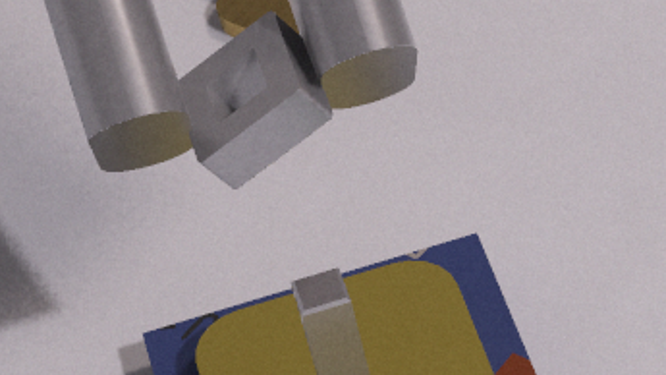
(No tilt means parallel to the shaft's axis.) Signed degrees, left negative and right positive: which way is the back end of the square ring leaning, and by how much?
-28°
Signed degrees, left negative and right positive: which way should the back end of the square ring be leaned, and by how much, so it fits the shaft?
+28°
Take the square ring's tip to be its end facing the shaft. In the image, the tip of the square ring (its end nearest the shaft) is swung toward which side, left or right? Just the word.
right
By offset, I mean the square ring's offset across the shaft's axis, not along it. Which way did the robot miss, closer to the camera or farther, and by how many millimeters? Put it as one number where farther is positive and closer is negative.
+1 mm
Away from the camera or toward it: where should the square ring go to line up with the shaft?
Toward it
